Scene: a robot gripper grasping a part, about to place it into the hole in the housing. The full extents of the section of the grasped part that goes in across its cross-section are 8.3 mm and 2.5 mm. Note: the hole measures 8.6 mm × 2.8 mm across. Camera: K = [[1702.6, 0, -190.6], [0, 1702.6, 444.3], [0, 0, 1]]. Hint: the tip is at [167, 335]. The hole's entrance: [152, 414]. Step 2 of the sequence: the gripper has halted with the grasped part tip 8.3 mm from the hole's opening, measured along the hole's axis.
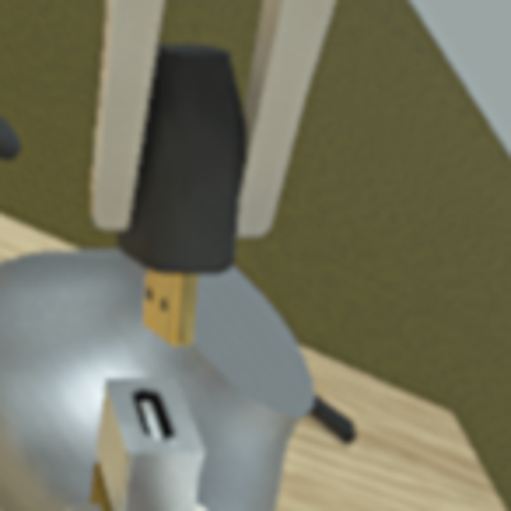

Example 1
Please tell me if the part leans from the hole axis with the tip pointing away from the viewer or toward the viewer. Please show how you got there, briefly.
If it were straight, the part would be seen about 60° from end-on
It's seen about 75° from end-on
Its rear end leans 75 - 60 = 15° away from the viewer, so its tip points toward the viewer
Answer: toward
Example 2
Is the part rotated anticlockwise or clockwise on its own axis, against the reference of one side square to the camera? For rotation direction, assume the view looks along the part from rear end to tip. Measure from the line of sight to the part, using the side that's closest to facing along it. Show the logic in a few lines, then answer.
Across its tip, its midline runs from [154, 335] to [180, 334]
Square to the camera, that would run from [153, 334] to [181, 336]
So it's rolled about 21° anticlockwise
Answer: anticlockwise
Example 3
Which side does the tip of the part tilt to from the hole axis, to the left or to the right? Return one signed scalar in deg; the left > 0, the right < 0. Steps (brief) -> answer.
Tip at [167, 335]
20 mm back along its center line: [185, 112]
If it were straight, that would be at [198, 128]
The difference has a component of 15.2 px to the left
At about 11.98 px/mm, that's 15.2 / 11.98 = 1.3 mm
Its rear end leans asin(1.3 / 20) = 4° that way, so its tip points to the right
Answer: -4
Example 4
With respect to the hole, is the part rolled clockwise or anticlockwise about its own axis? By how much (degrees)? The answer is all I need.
7° anticlockwise
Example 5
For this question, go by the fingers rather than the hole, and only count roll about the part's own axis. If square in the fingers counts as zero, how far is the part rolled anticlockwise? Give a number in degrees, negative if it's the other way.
14
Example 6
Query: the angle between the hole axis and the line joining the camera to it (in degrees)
58
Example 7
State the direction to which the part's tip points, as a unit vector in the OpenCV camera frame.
[-0.01, 0.94, 0.33]
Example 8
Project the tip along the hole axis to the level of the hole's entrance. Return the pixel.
[155, 411]
